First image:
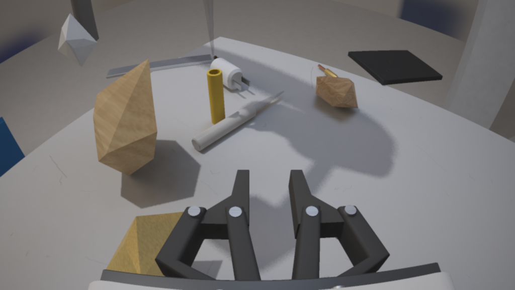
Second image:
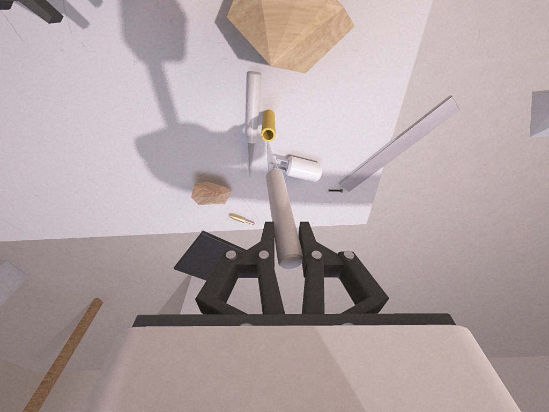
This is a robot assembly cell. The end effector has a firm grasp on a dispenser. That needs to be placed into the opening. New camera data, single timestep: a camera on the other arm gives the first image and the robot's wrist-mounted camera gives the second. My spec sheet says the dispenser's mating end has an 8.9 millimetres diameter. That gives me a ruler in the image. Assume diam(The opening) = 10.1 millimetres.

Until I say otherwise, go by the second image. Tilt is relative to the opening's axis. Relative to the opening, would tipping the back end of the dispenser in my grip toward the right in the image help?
No
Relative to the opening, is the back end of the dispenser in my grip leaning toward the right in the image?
Yes
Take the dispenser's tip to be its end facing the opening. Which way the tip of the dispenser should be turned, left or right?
It should be turned to the right.
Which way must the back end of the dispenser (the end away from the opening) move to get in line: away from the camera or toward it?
Toward it
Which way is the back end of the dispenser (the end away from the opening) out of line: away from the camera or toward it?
Away from the camera
